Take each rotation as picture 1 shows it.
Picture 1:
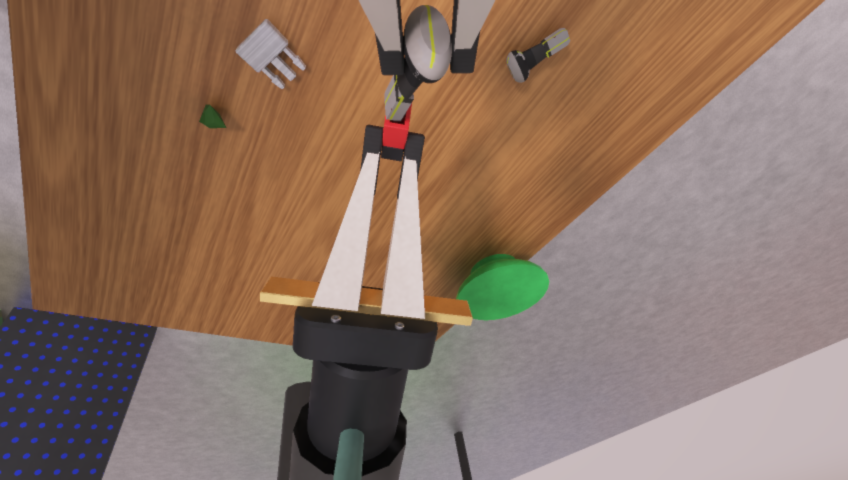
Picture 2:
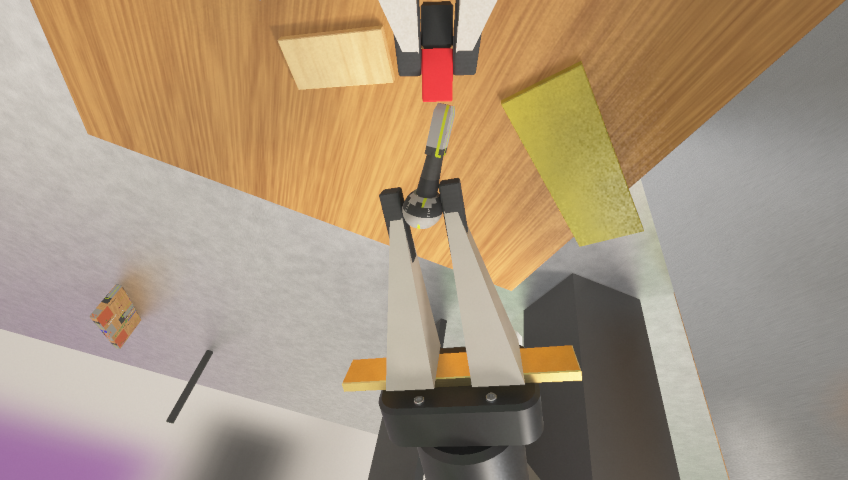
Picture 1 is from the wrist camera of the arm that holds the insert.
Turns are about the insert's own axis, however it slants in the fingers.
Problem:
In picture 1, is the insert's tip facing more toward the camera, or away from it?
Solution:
Away
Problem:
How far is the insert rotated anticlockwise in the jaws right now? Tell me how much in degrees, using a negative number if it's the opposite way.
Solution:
5
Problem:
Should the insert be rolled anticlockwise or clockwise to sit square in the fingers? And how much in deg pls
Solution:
5° clockwise
